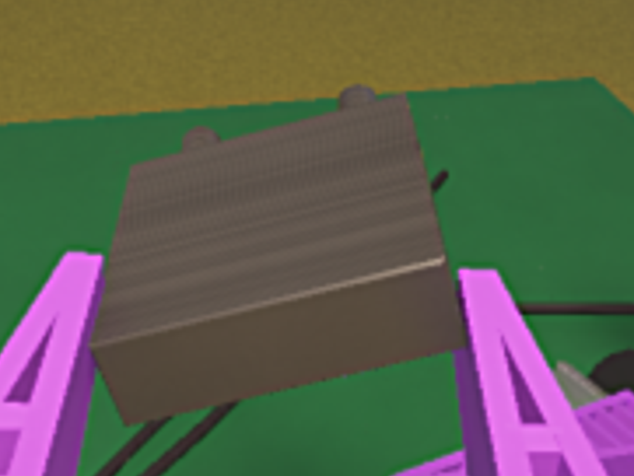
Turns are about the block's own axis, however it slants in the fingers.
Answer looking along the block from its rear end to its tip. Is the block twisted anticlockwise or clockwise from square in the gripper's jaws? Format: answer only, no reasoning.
anticlockwise
